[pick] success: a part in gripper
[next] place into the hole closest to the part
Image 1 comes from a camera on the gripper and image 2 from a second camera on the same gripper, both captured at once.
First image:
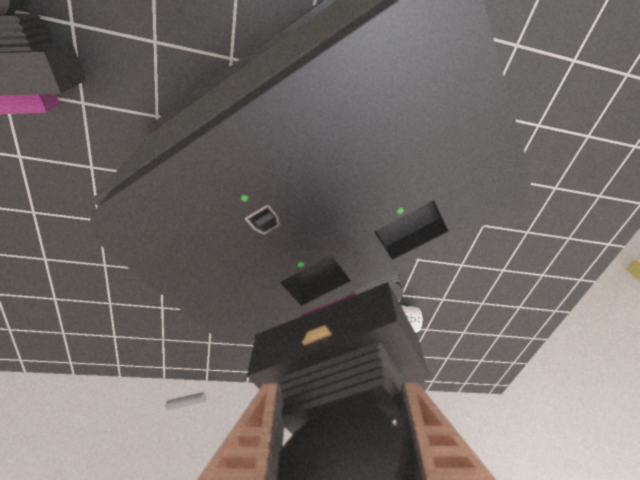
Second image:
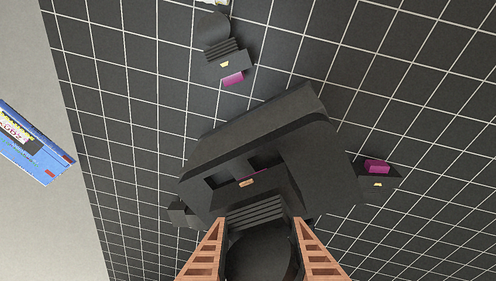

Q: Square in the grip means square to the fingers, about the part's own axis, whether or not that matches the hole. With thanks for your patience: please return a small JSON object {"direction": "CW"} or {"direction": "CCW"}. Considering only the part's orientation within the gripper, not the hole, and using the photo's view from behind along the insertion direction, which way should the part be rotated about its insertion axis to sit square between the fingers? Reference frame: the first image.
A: {"direction": "CW"}
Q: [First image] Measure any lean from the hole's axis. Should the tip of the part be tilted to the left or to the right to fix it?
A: The tip should be tilted to the left.
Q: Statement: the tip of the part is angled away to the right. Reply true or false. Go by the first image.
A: true
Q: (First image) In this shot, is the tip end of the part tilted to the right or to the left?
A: It's tilted to the right.
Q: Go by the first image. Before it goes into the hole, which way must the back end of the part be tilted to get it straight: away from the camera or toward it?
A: The back end must be tilted 4° away from the camera.
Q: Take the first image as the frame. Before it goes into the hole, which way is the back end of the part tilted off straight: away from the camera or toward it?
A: The back end is tilted 4° toward the camera.
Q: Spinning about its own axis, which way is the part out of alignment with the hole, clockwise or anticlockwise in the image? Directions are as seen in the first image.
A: It's out clockwise.
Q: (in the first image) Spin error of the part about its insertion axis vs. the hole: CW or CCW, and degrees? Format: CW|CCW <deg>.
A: CW 3
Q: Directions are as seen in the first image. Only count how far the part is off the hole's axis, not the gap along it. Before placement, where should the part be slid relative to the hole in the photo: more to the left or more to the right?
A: It should be slid more to the left.
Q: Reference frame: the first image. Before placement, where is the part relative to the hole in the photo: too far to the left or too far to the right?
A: It's too far to the right.
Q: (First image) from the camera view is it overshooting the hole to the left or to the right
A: to the right
